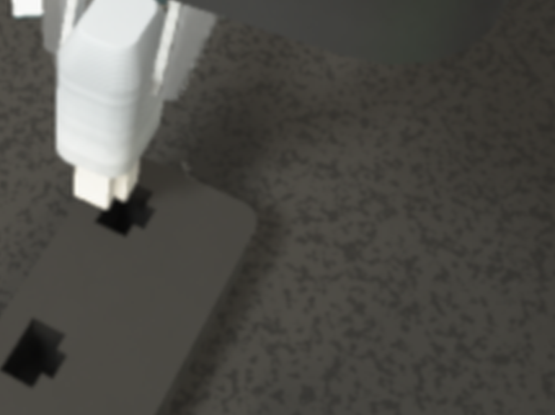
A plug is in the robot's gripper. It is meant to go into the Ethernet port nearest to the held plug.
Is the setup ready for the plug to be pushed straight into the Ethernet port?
Not yet. Shift the plug 0.43 cm to the right. Then push it straight in.
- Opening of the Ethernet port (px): (124, 207)
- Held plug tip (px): (104, 179)
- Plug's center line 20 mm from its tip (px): (109, 115)
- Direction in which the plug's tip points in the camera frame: [0.02, 0.55, 0.84]
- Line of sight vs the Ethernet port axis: 32°
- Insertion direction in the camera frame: [0.03, 0.54, 0.84]
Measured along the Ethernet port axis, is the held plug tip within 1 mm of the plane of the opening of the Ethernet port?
No
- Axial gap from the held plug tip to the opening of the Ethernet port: 0.94 cm
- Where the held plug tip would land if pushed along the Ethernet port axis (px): (102, 205)
